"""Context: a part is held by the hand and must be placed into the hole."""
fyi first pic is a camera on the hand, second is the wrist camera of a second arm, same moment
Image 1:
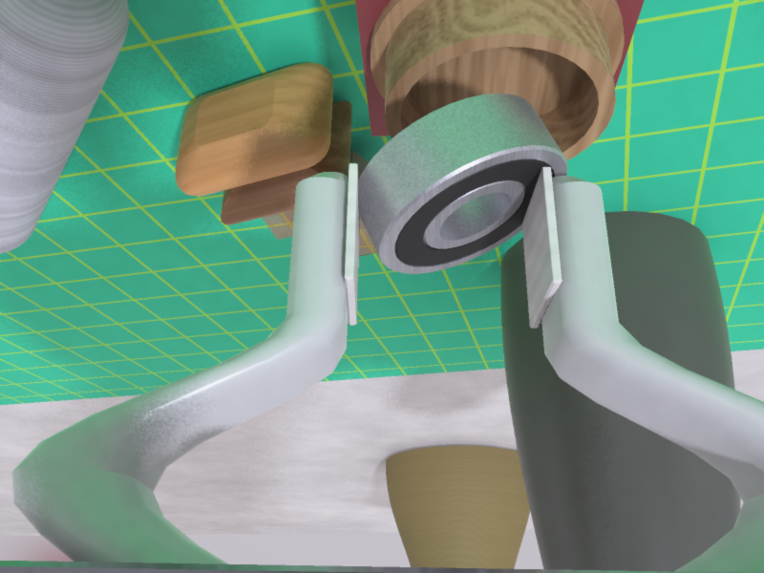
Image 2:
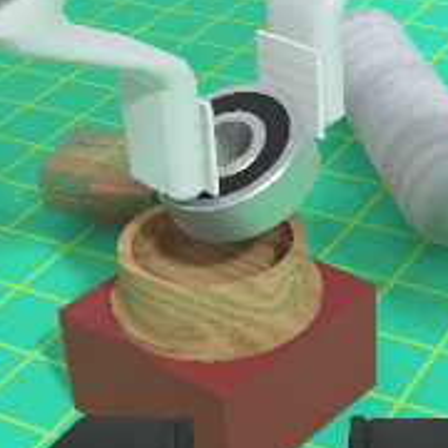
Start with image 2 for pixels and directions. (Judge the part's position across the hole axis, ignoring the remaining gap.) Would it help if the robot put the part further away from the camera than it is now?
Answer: No
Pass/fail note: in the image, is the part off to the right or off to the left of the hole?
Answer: Off to the right
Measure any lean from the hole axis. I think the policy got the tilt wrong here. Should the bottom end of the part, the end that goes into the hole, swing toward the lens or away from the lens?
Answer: toward
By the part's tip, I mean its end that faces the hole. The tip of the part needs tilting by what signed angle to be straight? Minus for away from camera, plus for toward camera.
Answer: +16.1°
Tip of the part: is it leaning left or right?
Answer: Right.
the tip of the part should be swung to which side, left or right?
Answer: left
